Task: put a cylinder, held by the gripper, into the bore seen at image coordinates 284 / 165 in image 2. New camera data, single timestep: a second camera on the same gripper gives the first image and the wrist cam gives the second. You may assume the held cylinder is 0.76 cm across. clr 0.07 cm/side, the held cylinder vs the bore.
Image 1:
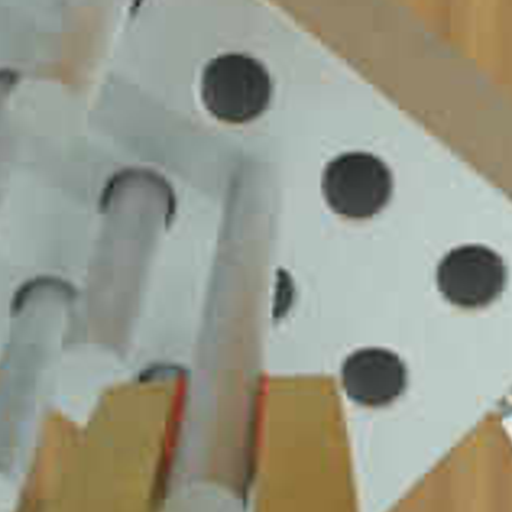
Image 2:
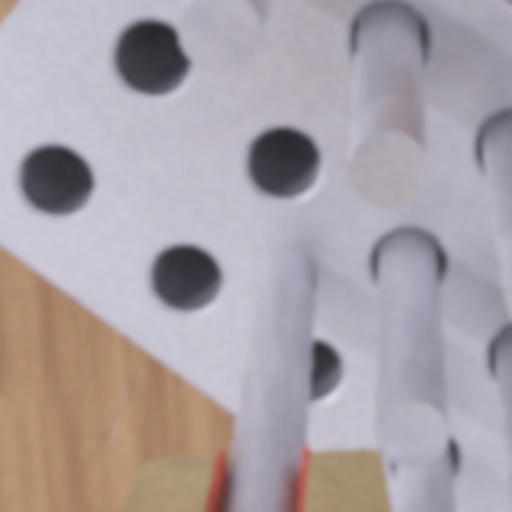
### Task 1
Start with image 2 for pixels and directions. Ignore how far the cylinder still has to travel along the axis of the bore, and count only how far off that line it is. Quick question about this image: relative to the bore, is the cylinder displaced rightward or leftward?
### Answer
It's displaced rightward.
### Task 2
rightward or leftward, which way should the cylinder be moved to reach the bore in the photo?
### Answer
leftward
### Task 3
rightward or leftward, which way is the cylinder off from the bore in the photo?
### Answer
rightward
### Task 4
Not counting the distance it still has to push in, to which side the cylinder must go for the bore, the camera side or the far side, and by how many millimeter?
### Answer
To the camera side, 14 mm.
